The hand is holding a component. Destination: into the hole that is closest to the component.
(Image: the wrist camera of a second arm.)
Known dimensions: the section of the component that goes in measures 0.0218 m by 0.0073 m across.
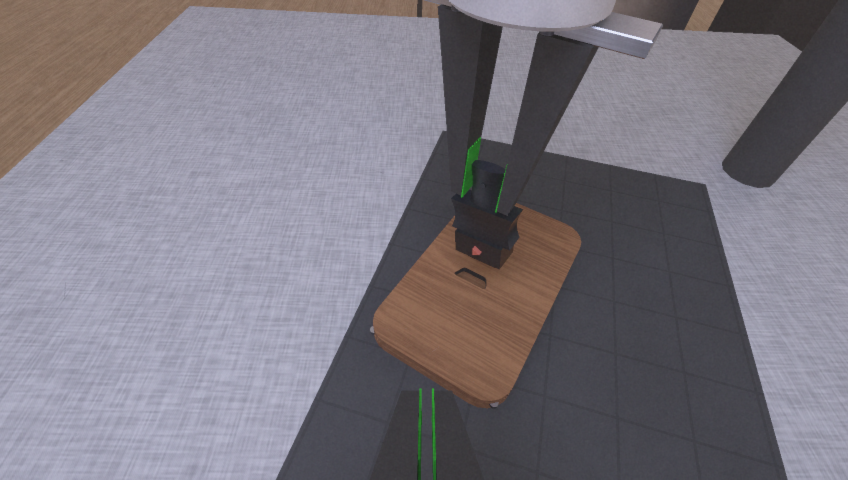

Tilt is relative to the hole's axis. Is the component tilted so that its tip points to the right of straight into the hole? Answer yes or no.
yes

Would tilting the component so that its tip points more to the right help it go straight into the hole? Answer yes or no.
no

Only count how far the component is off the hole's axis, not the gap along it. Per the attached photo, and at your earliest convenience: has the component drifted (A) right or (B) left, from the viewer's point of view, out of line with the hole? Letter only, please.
A

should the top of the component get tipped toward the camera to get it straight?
yes

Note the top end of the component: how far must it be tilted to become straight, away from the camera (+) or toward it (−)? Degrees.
-2.4°

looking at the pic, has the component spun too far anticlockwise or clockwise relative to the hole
clockwise

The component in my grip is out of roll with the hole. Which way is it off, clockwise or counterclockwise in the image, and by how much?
Clockwise, by 4.1°.

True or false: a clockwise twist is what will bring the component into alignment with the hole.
False

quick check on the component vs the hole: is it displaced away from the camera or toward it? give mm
toward the camera, 1.5 mm
